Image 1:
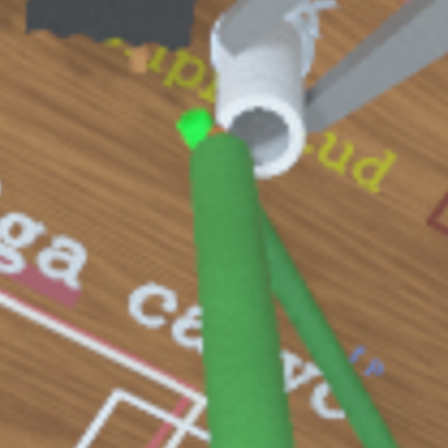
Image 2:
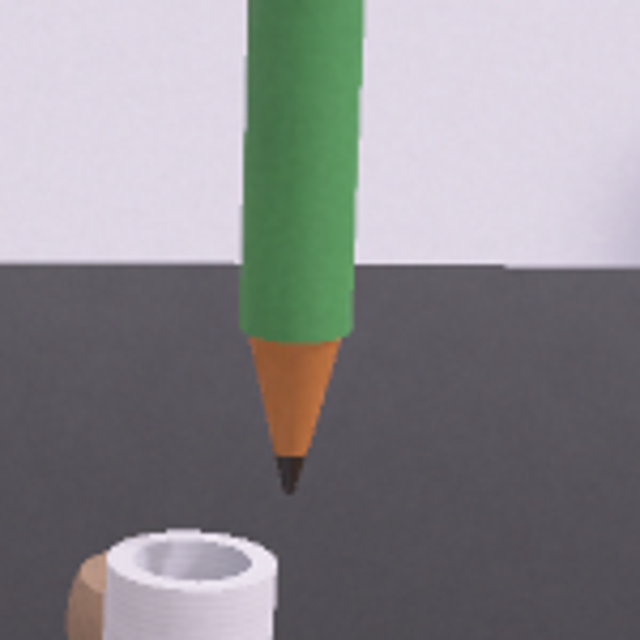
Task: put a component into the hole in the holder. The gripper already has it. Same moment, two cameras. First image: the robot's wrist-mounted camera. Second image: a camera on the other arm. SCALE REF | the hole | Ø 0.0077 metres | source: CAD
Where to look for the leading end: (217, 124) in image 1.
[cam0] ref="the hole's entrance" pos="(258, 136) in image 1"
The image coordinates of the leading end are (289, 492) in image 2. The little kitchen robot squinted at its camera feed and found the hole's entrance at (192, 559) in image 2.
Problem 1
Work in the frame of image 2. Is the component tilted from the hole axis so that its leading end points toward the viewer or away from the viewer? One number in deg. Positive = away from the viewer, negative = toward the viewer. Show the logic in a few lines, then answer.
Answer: Leading end at (289, 492)
20 mm back along its center line: (299, 191)
If it were straight, that would be at (310, 188)
The difference has a component of 3.2 px toward the viewer
At about 2.15 px/mm, that's 3.2 / 2.15 = 1.5 mm
Its tail end leans asin(1.5 / 20) = 4° that way, so its leading end points away from the viewer
=> 4

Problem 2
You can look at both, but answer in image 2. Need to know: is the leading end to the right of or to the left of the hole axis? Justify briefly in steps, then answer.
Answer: Leading end at (289, 492), hole at (192, 559)
Gap along the axis ≈ 4.6 mm
Pushed straight in, it lands at (284, 559)
Its miss has a component of 91.9 px to the right
Scale that way ≈ 15.39 px/mm
Offset = 91.9 / 15.39 = 6.0 mm
=> Right

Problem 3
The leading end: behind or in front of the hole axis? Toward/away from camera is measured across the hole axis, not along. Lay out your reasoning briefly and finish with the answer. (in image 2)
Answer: Image 2: leading end at (289, 492), hole at (192, 559)
Image 1: leading end at (217, 124), hole at (258, 136)
Let g be the gap along the axis, d the offset away from image 2's camera, and s the offset to the right in image 2
s ≈ 6.0 mm
In image 2 it looks 4.6 mm out along the axis: 0.94 g + 0.34 d - 0.01 s = 4.6
In image 1 it looks -4.9 mm across the axis (right is positive): -0.71 d - 0.71 s = -4.9
Solving: g = 4.6 mm, d = 0.9 mm
=> Behind

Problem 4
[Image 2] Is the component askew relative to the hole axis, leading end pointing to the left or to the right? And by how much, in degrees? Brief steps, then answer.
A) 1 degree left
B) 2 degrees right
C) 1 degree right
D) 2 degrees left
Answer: Leading end at (289, 492)
20 mm back along its center line: (299, 191)
If it were straight, that would be at (310, 188)
The difference has a component of 10.7 px to the left
At about 15.81 px/mm, that's 10.7 / 15.81 = 0.7 mm
Its tail end leans asin(0.7 / 20) = 2° that way, so its leading end points to the right
=> B
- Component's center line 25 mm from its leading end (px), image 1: (227, 215)
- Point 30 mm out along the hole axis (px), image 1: (254, 254)
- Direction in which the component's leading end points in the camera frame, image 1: [-0.06, -0.52, 0.85]
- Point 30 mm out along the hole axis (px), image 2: (221, 98)
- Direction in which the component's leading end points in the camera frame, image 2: [-0.04, 0.98, 0.20]
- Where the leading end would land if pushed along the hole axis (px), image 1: (218, 108)
